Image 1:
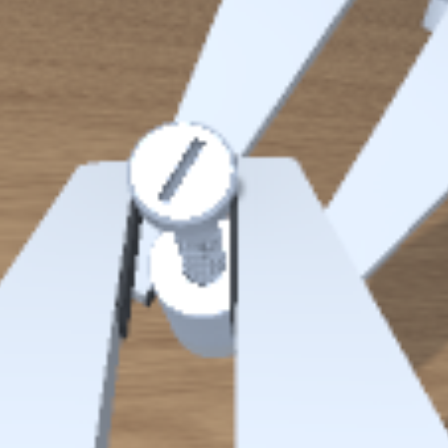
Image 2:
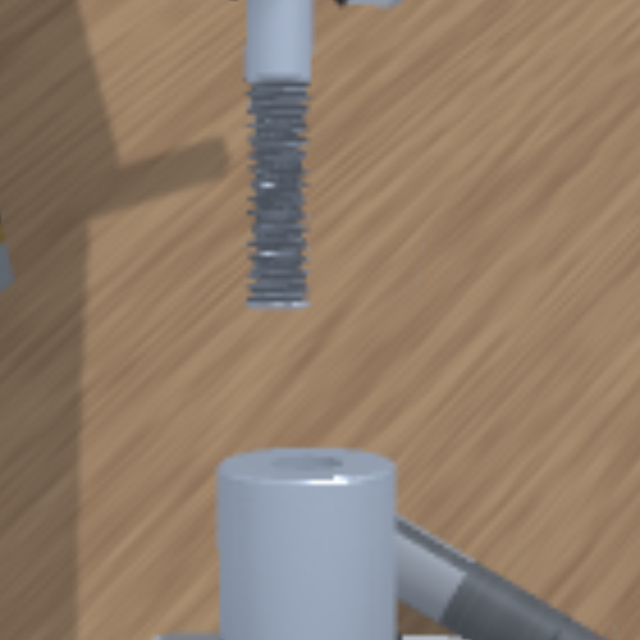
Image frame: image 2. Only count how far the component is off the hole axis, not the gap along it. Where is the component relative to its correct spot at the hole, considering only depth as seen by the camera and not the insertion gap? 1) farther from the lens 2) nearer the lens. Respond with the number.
1

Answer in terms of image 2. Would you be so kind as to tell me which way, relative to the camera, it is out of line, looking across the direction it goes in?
Away from the camera

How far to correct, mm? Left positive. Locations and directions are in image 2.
-2.4 mm

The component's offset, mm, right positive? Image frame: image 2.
-2.4 mm
